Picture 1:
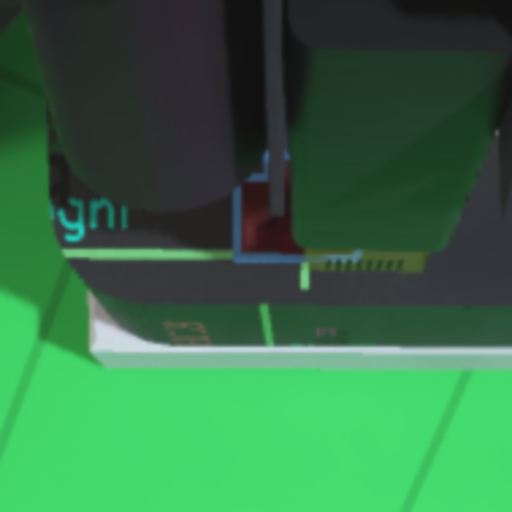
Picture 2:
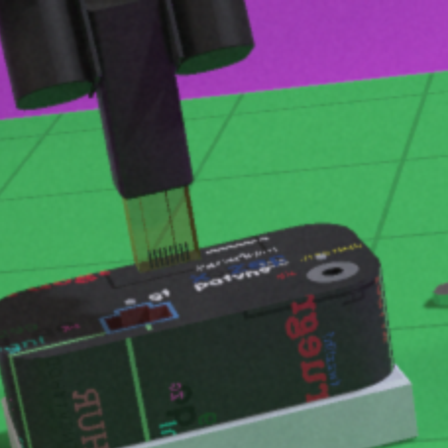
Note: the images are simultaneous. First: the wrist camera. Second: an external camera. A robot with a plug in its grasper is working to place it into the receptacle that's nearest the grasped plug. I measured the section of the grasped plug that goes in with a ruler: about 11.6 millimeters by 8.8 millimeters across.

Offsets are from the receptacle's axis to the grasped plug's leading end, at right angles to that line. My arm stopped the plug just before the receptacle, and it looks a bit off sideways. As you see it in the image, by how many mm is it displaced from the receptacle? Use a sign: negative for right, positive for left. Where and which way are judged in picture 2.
-7.3 mm
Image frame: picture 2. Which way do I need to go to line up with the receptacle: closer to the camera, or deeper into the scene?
Deeper into the scene.
